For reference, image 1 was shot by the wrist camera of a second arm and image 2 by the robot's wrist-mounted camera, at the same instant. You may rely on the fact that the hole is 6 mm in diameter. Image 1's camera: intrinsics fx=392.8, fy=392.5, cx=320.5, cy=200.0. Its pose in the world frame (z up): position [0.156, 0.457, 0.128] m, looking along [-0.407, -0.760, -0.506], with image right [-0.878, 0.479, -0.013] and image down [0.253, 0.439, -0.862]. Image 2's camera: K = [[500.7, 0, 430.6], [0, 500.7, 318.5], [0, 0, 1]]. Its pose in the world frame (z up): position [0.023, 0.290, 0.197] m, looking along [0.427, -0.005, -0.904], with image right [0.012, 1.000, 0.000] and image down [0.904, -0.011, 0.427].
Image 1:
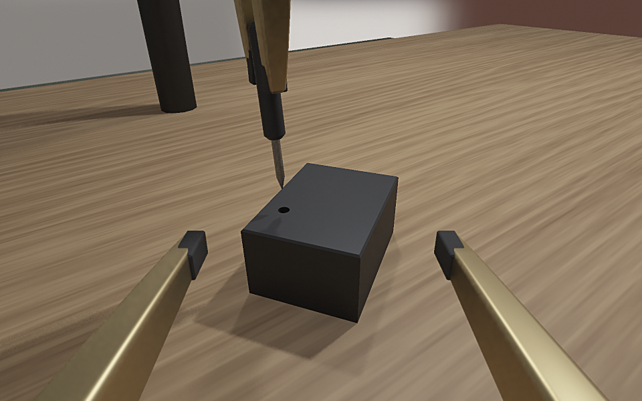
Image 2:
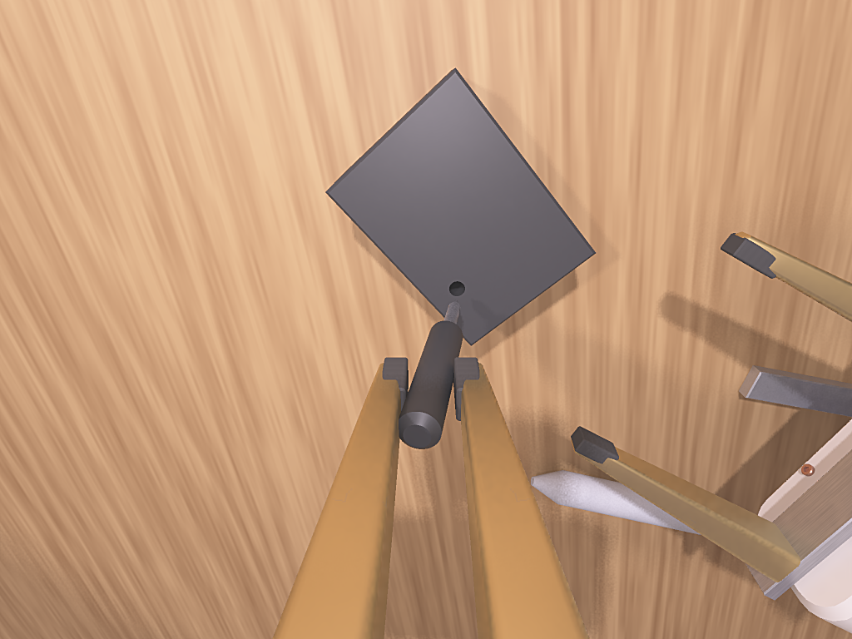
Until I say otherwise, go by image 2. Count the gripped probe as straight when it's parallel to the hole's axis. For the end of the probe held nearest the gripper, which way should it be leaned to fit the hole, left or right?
right
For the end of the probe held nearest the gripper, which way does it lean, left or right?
left
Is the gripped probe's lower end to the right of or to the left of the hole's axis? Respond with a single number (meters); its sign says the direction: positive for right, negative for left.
-0.0008
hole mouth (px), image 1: (283, 210)
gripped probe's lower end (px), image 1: (282, 188)
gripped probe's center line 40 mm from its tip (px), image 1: (271, 107)
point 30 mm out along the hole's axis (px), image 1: (279, 155)
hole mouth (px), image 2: (457, 288)
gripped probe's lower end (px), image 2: (456, 300)
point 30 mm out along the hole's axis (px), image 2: (461, 323)
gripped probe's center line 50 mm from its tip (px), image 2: (434, 374)
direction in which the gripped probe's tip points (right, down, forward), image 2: [0.16, -0.42, 0.89]
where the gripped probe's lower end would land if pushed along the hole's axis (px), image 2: (454, 288)
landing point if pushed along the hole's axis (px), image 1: (283, 209)
